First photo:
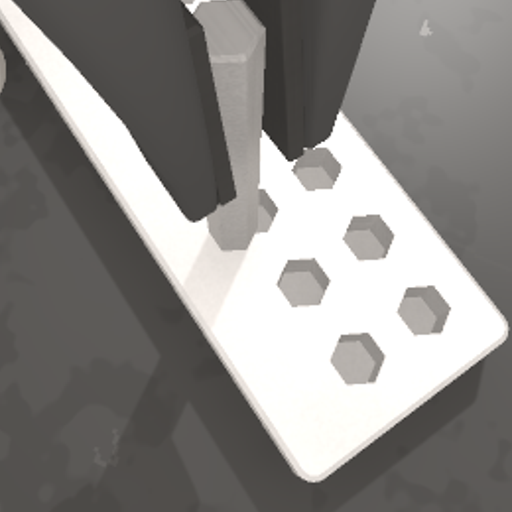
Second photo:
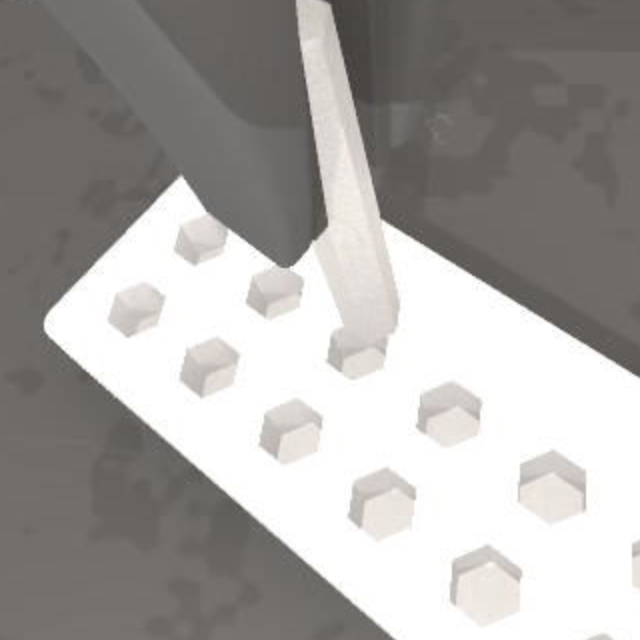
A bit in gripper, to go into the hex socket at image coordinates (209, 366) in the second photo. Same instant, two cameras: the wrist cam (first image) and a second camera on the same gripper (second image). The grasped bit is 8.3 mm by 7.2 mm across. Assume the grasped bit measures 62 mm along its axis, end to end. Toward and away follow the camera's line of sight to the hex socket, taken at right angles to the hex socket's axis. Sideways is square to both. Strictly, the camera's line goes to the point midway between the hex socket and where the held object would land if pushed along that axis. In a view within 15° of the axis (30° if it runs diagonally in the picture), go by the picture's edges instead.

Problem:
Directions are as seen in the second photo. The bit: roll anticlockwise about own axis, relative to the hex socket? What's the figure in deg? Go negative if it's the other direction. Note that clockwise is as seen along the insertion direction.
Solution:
0

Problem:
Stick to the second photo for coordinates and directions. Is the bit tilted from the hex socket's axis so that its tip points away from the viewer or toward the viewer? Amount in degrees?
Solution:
3° away

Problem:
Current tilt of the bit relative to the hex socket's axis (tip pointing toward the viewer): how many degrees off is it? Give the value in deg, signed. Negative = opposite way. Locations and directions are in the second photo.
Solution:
-3
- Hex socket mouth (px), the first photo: (368, 237)
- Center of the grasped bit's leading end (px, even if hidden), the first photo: (233, 230)
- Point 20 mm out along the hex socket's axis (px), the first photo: (390, 201)
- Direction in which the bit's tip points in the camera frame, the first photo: [-0.01, 0.40, 0.92]
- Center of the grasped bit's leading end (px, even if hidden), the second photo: (372, 316)
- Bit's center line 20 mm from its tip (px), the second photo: (352, 252)
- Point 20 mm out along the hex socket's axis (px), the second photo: (161, 303)
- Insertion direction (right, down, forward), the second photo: [0.17, 0.54, 0.82]
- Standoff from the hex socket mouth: 0.03 cm
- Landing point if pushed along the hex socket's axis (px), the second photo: (373, 317)
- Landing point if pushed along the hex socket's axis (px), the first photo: (233, 231)
